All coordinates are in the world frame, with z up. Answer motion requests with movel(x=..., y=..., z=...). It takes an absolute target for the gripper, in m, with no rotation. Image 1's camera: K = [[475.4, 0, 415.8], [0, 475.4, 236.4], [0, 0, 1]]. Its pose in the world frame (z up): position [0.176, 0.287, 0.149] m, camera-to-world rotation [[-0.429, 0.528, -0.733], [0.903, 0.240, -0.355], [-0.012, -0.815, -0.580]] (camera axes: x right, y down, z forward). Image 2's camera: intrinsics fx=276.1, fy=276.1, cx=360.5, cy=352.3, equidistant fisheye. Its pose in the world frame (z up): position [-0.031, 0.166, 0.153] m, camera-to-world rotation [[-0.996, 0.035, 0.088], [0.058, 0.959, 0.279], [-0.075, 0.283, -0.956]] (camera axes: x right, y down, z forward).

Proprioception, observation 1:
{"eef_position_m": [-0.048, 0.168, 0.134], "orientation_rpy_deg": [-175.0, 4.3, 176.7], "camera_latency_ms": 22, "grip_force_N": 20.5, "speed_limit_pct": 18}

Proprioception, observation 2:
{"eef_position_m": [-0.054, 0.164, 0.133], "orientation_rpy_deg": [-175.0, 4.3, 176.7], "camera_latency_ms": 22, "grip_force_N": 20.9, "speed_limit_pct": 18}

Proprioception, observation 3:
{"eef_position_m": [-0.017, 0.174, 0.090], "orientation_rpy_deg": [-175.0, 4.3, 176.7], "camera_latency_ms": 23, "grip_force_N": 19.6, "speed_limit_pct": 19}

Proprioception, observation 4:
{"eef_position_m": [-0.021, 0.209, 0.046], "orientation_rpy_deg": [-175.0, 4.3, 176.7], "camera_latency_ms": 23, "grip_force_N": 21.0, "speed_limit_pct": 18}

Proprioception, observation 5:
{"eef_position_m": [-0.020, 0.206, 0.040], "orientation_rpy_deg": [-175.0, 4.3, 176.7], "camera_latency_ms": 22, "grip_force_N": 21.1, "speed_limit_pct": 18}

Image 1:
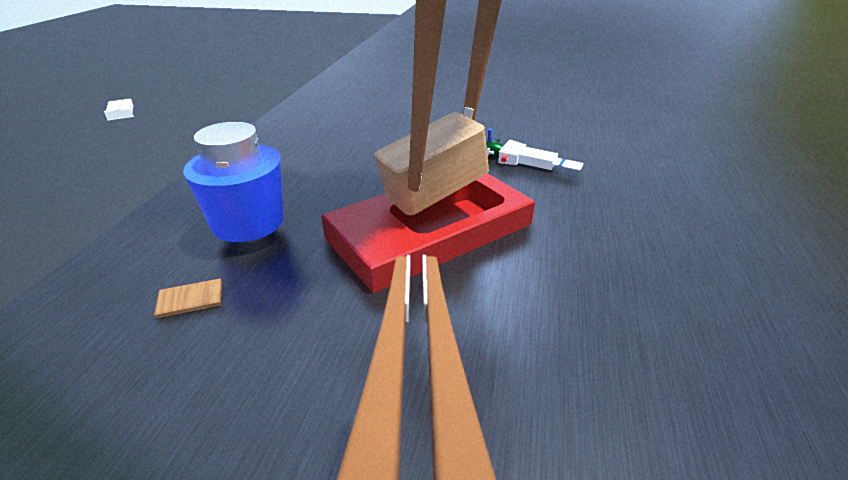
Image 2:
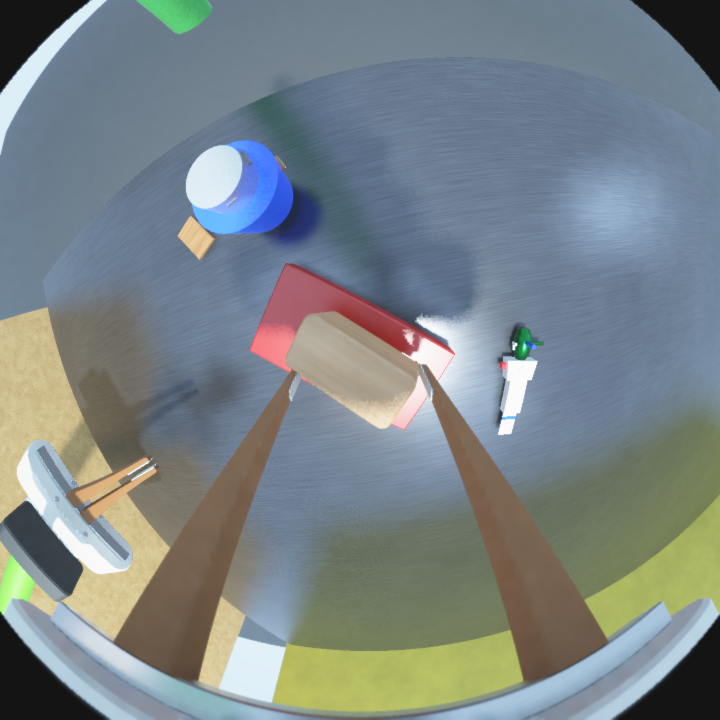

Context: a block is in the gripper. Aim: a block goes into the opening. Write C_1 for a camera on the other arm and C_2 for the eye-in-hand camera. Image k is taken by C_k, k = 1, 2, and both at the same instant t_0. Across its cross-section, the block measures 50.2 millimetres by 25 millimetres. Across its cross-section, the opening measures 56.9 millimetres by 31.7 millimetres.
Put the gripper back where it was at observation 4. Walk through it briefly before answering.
Now at [-0.020, 0.206, 0.040]
Move by [-0.001, 0.003, 0.006]
x: -0.020 - 0.001 = -0.021
y: 0.206 + 0.003 = 0.209
z: 0.040 + 0.006 = 0.046
Final answer: movel(x=-0.021, y=0.209, z=0.046)
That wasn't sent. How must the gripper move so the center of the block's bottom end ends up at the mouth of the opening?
movel(x=-0.018, y=0.212, z=0.031)
